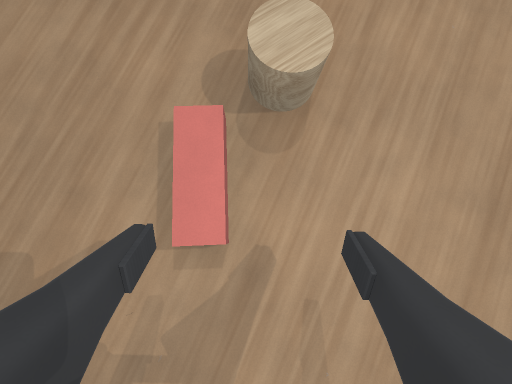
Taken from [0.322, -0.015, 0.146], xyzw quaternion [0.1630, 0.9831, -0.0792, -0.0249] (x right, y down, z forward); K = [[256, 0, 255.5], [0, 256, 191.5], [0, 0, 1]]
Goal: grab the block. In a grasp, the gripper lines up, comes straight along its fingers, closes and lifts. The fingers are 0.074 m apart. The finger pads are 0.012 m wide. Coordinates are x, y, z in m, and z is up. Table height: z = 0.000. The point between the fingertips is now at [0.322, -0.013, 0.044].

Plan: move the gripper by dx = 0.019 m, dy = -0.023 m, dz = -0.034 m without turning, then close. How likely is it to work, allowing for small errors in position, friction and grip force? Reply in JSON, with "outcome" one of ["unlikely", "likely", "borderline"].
{"outcome": "likely"}
